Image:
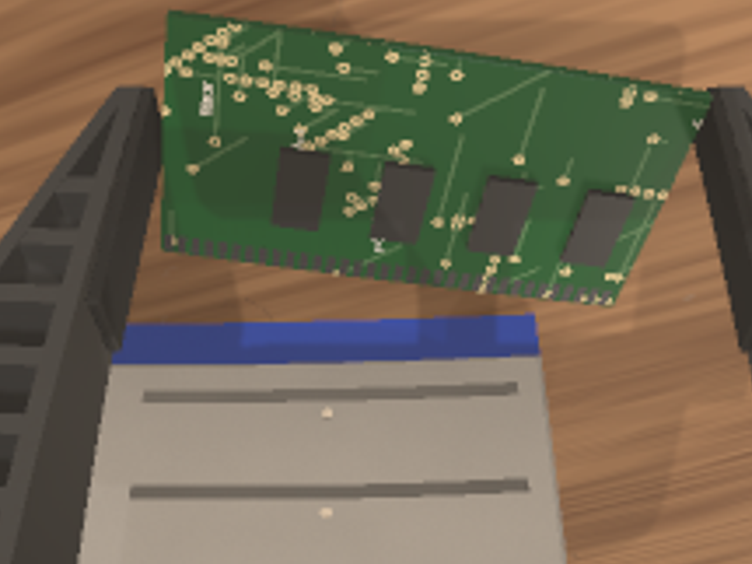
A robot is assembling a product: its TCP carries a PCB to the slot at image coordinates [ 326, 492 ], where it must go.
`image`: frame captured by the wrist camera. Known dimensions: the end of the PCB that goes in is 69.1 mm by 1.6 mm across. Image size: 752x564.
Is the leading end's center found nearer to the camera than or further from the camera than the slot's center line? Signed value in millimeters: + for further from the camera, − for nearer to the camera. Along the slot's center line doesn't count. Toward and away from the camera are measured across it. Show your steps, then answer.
Leading end at (392, 278), slot at (326, 492)
Gap along the axis ≈ 41.7 mm
Pushed straight in, it lands at (398, 423)
Its miss has a component of 60.7 px further from the camera
Scale that way ≈ 4.87 px/mm
Offset = 60.7 / 4.87 = 12.5 mm
Final answer: 12.5

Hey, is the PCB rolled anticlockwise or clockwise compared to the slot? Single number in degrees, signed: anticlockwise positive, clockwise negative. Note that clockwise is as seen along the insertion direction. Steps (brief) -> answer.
Across its leading end, its midline runs from (171, 249) to (603, 302)
Matched to the slot, that would run from (169, 256) to (602, 295)
So it's rolled about 2° clockwise
Final answer: -2

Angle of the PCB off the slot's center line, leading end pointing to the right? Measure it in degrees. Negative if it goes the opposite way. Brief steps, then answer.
Leading end at (392, 278)
30 mm back along its center line: (429, 130)
If it were straight, that would be at (385, 130)
The difference has a component of 43.9 px to the right
At about 7.72 px/mm, that's 43.9 / 7.72 = 5.7 mm
Its back end leans asin(5.7 / 30) = 11° that way, so its leading end points to the left
Final answer: -11
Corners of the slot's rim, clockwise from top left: (132, 485), (526, 477), (527, 491), (130, 498)
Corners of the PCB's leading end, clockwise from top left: (172, 245), (603, 298), (604, 306), (170, 253)
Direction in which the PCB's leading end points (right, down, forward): [-0.19, 0.71, 0.68]
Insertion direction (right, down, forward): [0.00, 0.71, 0.70]
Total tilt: 11°
